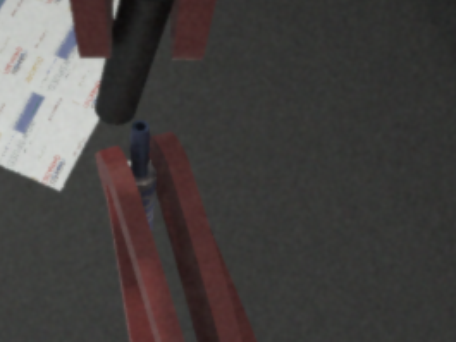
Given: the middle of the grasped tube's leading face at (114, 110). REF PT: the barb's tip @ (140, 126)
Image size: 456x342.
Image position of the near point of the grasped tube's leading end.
(114, 125)

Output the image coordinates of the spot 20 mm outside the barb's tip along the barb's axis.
(142, 64)

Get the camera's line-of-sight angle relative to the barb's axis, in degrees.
34°

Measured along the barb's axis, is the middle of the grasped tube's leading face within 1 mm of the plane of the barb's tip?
Yes

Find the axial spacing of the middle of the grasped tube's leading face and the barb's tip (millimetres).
0.8 mm

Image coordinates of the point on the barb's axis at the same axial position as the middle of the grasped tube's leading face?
(140, 124)

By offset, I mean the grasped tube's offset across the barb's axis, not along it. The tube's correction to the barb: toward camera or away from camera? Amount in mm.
Toward camera, 3.8 mm.

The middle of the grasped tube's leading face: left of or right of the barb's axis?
Left

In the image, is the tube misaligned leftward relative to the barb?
Yes

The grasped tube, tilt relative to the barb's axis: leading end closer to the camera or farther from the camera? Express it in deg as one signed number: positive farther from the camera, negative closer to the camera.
0

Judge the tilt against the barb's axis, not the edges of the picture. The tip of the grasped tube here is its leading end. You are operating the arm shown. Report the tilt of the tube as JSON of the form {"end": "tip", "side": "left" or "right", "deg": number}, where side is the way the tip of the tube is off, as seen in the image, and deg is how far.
{"end": "tip", "side": "left", "deg": 10}
